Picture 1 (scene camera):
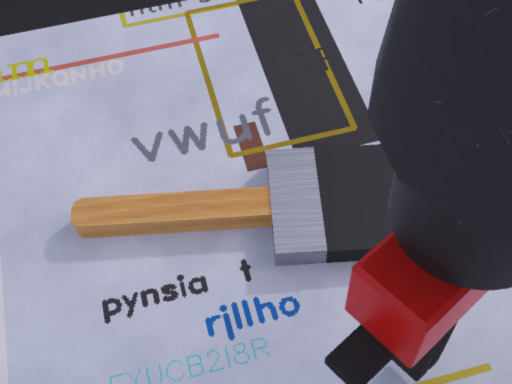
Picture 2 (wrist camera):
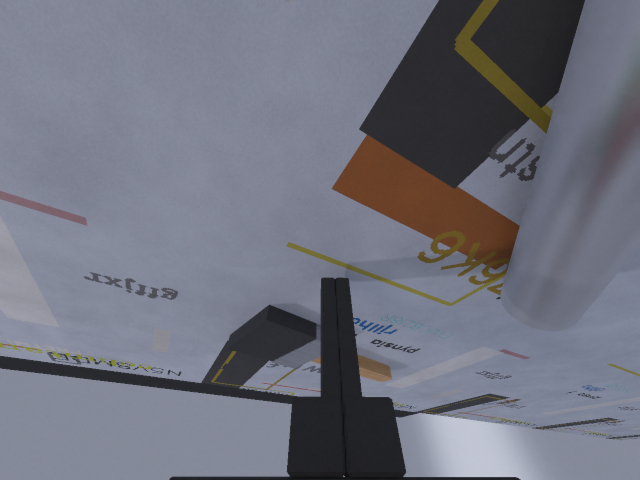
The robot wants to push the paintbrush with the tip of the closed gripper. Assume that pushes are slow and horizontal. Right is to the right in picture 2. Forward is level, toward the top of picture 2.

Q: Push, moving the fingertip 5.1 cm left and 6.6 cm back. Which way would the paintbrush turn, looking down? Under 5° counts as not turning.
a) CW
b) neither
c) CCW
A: c
